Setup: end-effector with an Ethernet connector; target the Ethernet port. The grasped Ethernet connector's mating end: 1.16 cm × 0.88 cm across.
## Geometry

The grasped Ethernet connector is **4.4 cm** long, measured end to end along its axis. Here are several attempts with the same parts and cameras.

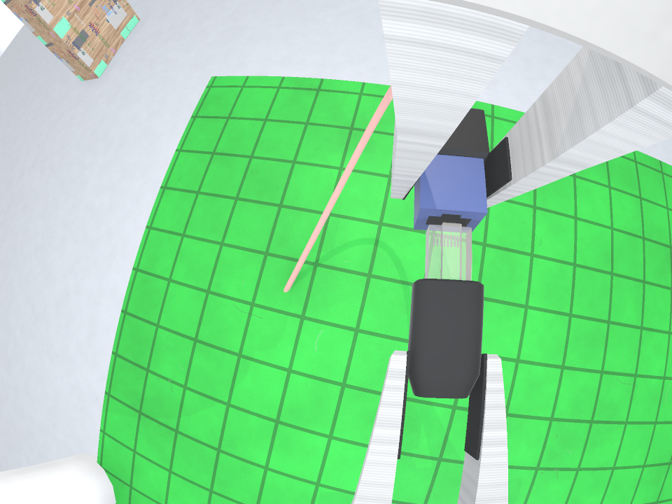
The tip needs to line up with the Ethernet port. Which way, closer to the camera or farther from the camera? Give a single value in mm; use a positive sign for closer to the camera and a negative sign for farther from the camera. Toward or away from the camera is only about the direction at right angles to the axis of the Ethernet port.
-0.1

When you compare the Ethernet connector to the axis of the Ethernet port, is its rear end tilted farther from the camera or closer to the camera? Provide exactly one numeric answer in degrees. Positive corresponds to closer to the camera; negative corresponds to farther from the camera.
0.0
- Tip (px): (448, 229)

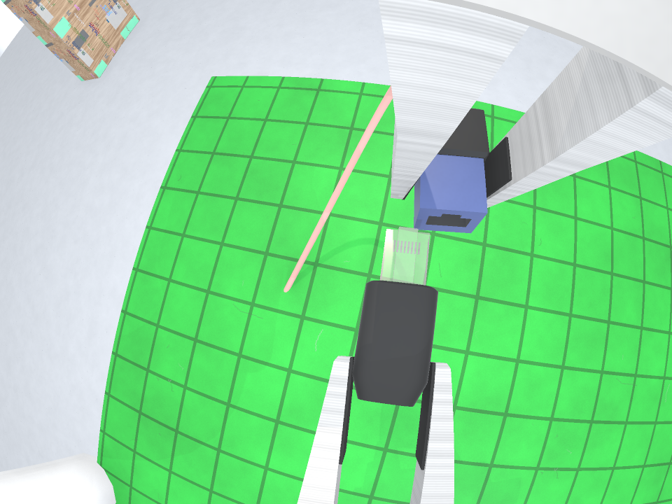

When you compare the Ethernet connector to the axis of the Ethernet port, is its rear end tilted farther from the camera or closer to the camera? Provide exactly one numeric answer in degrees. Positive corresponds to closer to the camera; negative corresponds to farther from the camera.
5.3
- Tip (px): (407, 235)

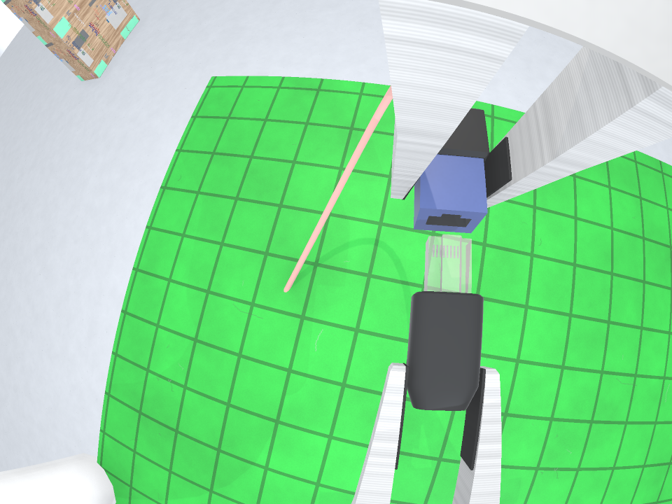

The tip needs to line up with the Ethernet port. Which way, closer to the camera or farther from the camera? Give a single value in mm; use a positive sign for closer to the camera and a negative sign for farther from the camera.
0.0

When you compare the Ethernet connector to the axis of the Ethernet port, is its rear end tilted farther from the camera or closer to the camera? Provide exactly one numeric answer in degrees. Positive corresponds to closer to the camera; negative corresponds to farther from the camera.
0.0
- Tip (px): (448, 240)

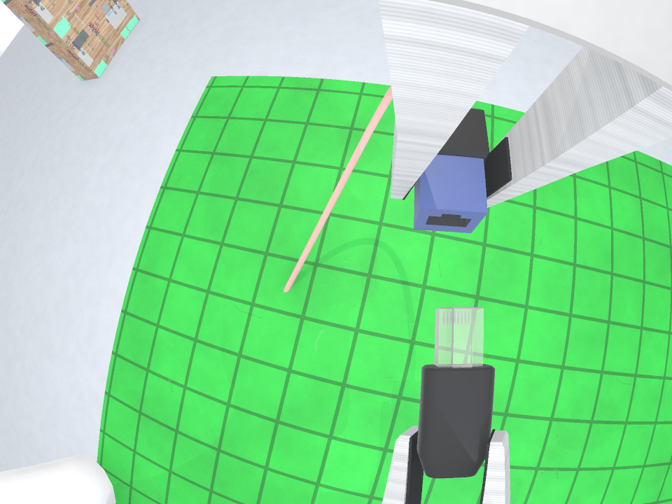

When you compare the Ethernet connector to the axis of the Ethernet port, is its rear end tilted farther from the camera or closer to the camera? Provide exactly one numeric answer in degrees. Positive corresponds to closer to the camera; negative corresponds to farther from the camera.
-1.6
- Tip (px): (459, 308)

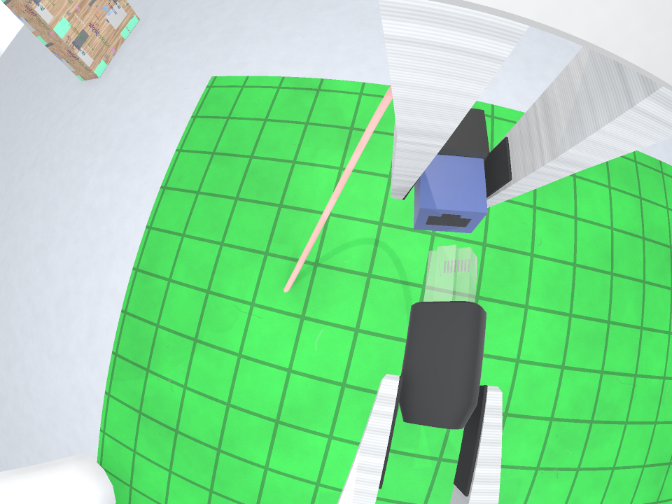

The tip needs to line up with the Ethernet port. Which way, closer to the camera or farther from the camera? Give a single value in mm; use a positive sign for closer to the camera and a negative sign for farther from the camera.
-0.6

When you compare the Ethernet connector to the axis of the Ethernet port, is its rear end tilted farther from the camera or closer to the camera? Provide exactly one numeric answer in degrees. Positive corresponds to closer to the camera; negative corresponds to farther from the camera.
9.2
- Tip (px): (453, 253)

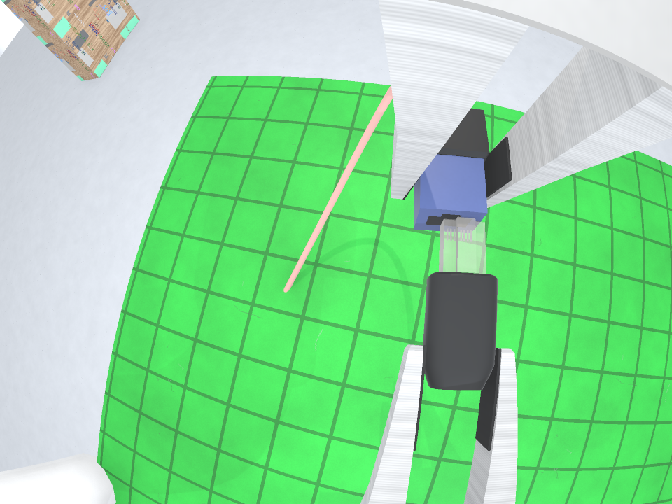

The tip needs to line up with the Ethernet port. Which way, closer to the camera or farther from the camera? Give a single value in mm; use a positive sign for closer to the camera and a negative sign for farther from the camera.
1.4

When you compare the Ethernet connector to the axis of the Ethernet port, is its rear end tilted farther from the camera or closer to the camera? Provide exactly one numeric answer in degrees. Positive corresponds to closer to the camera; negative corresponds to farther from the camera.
0.1
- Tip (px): (461, 223)
